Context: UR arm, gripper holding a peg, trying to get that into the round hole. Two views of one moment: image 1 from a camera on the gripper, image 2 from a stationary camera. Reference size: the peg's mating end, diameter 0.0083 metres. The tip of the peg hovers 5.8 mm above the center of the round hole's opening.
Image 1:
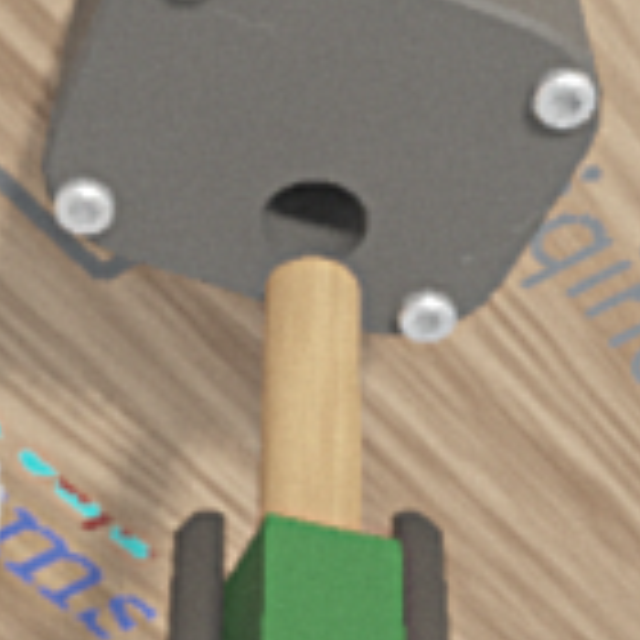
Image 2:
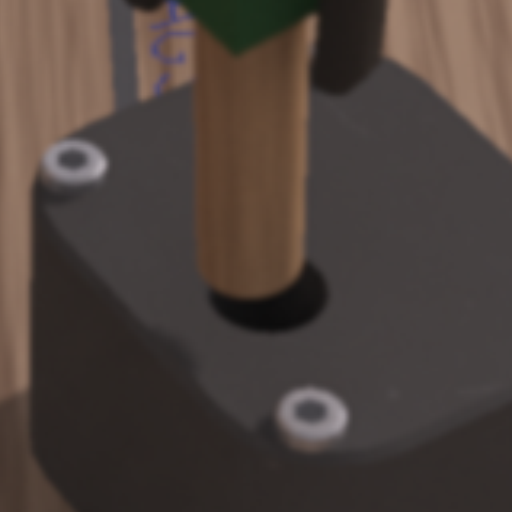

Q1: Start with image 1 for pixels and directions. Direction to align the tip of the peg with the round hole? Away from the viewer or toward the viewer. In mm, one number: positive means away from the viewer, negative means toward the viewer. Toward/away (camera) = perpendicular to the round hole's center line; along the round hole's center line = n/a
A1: -3.0
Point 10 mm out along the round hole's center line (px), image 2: [275, 197]
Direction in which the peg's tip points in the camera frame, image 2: [0.07, 0.60, 0.80]
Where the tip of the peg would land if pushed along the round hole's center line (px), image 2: [244, 310]
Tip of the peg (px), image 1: [311, 290]
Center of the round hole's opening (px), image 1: [314, 223]

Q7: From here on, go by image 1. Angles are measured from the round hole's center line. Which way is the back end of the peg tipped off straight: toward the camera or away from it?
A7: The back end is tipped away from the camera.

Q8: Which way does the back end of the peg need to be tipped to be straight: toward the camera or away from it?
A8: The back end needs to be tipped toward the camera.
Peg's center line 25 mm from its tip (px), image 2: [250, 24]
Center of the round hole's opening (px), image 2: [267, 290]
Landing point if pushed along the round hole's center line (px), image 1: [311, 248]
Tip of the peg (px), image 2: [249, 257]
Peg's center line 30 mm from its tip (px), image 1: [309, 574]
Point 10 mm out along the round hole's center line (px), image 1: [314, 296]
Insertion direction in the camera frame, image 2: [0.01, 0.66, 0.75]
